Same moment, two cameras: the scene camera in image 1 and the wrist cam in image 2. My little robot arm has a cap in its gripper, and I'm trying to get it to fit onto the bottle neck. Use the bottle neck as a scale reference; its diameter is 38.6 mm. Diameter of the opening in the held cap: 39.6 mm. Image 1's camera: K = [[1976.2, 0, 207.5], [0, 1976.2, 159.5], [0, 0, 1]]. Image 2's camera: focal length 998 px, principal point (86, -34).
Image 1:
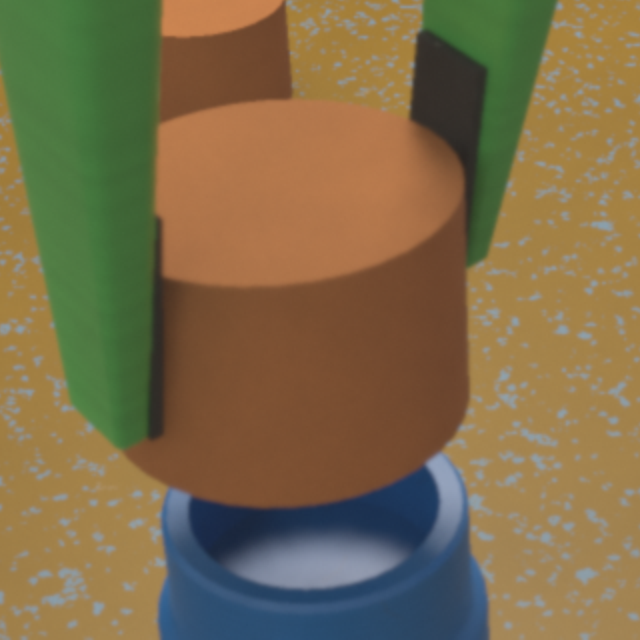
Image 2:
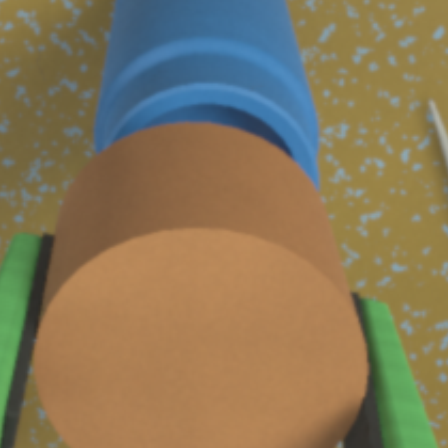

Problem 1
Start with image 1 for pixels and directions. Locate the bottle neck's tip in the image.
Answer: (313, 502)
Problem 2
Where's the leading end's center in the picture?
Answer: (287, 395)
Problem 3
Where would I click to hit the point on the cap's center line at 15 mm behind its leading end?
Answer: (278, 289)
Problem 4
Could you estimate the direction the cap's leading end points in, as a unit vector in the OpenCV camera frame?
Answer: [0.09, 0.88, 0.47]
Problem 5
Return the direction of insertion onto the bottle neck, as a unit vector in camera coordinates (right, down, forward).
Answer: [0.09, 0.87, 0.49]
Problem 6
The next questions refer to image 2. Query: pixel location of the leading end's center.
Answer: (191, 244)
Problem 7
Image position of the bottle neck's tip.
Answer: (207, 184)
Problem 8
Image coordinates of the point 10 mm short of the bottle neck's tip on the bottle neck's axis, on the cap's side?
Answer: (208, 216)
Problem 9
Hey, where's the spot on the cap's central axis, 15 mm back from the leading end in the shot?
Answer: (195, 304)
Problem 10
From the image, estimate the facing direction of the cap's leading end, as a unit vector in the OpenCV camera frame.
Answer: [0.07, -0.31, 0.95]
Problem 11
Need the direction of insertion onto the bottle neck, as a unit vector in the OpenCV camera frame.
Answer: [0.09, -0.33, 0.94]
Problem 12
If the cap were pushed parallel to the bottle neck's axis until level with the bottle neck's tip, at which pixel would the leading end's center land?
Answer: (190, 183)
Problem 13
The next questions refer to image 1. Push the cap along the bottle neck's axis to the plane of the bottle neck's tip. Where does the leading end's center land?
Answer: (297, 514)
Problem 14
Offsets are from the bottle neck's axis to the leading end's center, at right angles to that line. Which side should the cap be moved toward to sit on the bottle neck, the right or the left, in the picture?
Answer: right
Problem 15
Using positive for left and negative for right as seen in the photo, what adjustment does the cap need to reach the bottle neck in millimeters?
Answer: -2.1 mm
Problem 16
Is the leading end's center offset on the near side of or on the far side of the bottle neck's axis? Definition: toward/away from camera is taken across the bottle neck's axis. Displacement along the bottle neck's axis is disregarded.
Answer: near side
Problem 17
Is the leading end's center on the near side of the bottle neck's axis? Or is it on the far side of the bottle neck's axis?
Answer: near side
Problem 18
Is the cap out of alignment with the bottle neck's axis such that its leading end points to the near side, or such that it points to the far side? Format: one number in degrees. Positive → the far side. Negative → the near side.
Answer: -1
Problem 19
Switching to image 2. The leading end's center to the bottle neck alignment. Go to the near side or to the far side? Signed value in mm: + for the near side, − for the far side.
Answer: -0.2
